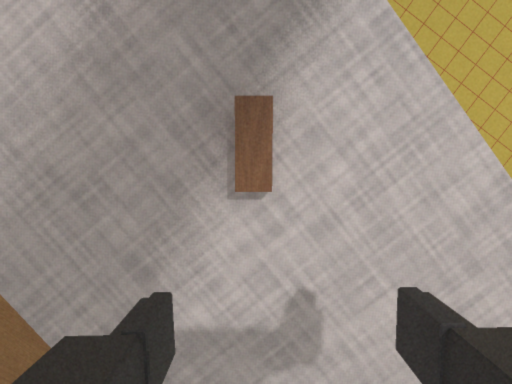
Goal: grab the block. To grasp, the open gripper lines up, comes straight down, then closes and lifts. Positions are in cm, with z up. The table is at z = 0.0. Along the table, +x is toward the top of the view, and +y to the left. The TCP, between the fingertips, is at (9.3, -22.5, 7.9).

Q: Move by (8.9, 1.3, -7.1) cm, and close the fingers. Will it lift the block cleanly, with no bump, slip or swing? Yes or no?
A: Yes

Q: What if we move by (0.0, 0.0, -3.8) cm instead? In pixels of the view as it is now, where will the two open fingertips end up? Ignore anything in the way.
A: (196, 279) and (356, 276)
